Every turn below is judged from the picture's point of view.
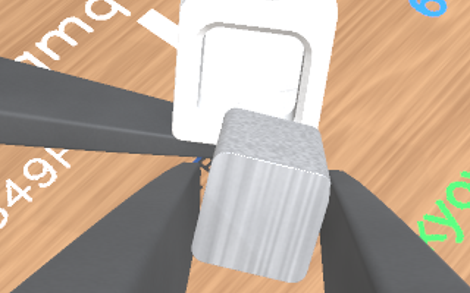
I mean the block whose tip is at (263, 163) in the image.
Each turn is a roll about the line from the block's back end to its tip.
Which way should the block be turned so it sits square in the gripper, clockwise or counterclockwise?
counterclockwise
